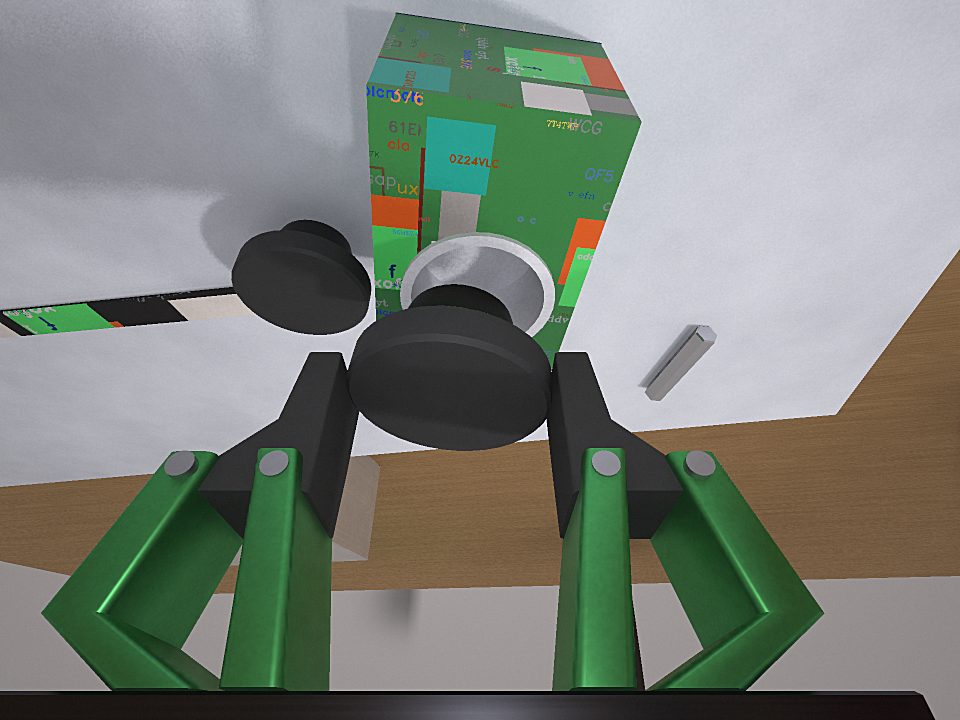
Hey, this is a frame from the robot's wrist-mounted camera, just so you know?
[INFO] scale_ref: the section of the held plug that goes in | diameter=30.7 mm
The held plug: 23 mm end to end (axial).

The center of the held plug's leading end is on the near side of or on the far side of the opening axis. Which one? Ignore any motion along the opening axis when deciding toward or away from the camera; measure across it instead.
far side
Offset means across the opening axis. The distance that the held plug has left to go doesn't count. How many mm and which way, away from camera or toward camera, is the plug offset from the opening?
3.0 mm away from the camera.
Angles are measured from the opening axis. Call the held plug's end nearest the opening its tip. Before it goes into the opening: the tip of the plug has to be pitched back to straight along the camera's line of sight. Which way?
Away from the lens
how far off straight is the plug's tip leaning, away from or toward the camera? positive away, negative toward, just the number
-4.3°
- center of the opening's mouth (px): (477, 301)
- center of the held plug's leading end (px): (459, 322)
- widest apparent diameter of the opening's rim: 133 px
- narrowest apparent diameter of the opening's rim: 101 px
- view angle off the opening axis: 41.4 deg
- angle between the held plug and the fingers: 6.0 deg
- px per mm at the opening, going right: 4.2
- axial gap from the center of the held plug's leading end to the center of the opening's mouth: 4.2 mm
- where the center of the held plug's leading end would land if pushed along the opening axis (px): (460, 310)
